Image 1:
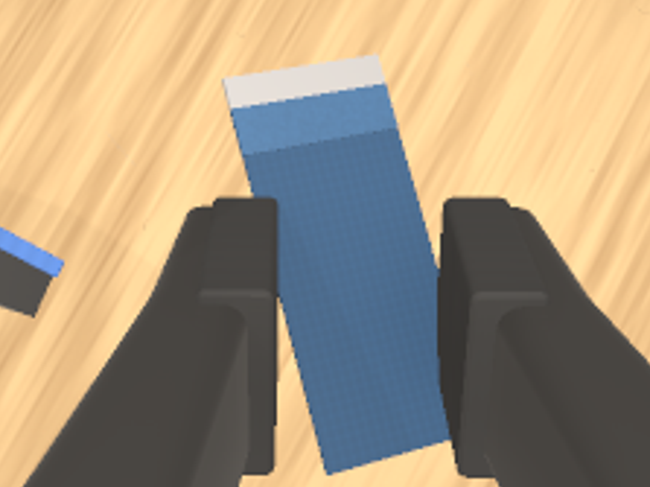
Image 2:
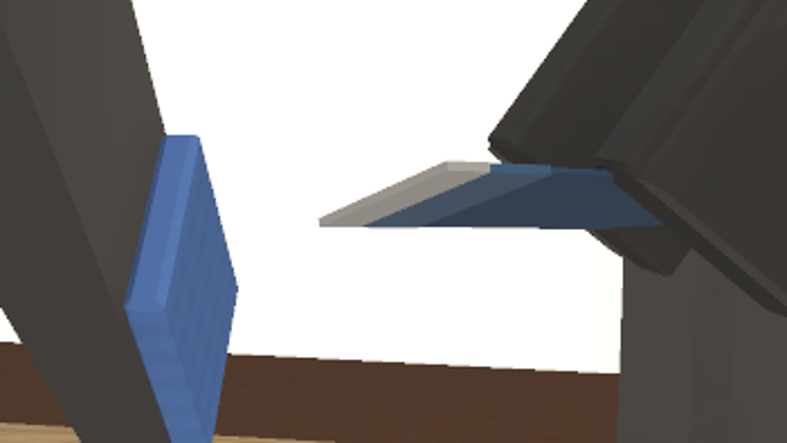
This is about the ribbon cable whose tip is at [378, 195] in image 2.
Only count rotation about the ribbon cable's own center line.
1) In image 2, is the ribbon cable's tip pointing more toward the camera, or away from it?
toward
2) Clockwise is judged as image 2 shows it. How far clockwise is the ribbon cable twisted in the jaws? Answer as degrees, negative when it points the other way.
-19
